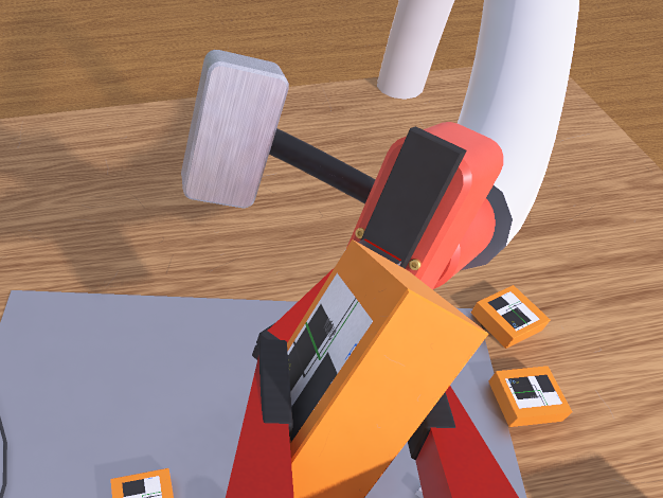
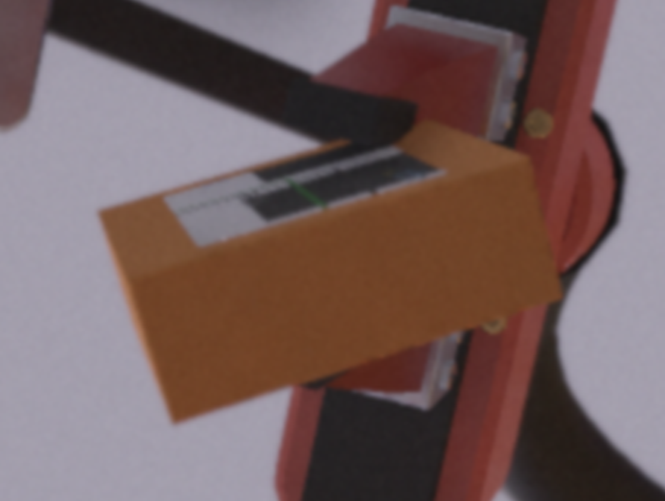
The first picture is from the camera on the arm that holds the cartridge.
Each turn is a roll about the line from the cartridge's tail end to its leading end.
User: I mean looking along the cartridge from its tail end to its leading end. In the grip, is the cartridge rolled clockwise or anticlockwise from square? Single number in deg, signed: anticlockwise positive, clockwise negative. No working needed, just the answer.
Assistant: -27
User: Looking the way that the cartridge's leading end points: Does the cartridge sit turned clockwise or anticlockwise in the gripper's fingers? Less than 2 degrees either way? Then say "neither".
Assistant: clockwise
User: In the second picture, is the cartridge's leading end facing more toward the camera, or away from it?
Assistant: toward
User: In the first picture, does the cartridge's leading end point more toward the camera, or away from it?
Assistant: away
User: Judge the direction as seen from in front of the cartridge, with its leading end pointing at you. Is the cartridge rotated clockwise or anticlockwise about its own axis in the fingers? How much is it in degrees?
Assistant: 27 degrees anticlockwise
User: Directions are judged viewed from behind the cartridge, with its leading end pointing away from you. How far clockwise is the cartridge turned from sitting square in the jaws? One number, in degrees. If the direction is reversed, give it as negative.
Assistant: +27
